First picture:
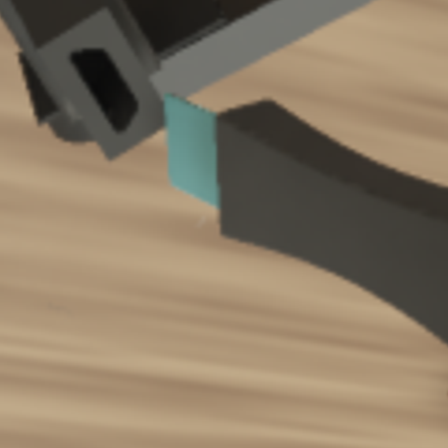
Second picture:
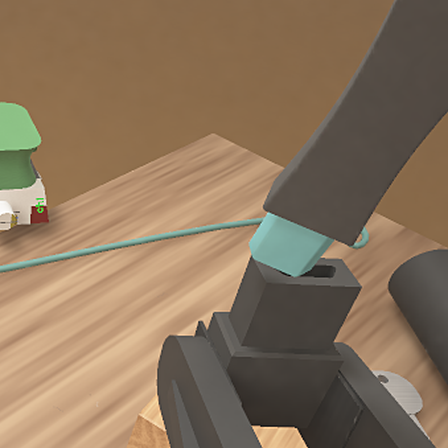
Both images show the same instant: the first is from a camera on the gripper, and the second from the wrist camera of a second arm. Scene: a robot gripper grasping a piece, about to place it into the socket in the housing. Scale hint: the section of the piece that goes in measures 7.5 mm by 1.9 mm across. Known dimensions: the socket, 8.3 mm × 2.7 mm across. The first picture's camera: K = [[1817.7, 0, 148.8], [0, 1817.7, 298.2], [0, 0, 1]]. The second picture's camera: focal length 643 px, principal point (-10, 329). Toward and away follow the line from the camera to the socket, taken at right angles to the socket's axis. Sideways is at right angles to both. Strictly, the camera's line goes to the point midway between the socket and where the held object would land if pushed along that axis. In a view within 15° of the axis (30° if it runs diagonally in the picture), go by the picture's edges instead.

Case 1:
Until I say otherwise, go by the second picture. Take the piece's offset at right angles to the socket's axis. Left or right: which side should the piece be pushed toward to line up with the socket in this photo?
right
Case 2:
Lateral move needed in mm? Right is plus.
3 mm
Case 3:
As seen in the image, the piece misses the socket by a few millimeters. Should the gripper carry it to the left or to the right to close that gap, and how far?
To the right, 3 mm
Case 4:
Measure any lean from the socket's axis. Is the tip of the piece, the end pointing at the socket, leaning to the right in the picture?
No
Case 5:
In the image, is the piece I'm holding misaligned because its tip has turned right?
No
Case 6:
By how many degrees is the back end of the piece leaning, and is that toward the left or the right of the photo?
10°, toward the right.
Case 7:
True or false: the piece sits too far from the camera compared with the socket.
False
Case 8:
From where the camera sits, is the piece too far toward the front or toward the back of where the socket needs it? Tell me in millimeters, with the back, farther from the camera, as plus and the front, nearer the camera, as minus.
-5 mm
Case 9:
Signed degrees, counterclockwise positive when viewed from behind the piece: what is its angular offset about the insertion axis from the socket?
-28
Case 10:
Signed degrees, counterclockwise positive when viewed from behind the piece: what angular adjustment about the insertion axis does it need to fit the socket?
+28
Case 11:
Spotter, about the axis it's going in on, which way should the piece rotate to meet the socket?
Counterclockwise
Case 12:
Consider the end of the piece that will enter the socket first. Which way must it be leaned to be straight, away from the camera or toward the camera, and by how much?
Toward the camera, 17°
